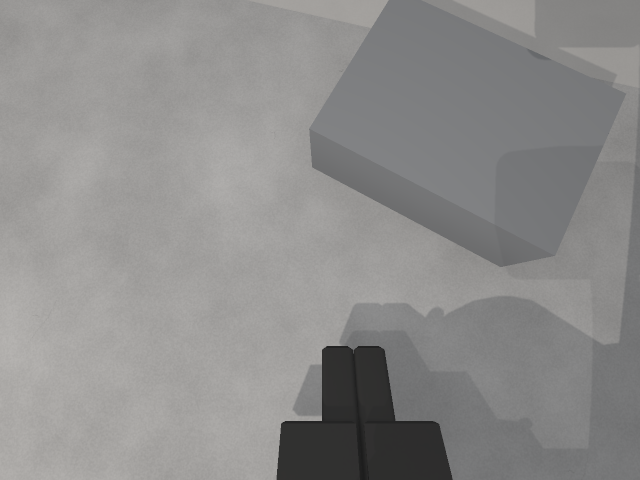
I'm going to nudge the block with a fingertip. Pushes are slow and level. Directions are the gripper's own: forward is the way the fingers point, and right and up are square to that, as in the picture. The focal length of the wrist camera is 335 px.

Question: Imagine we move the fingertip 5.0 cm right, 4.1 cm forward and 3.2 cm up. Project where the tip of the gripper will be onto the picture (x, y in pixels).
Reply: (485, 207)

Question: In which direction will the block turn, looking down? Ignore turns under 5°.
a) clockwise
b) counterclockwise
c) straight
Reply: b

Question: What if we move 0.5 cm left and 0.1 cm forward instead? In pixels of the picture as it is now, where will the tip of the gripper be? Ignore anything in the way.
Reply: (337, 350)

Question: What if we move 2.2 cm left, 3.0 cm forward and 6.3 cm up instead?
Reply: (281, 140)
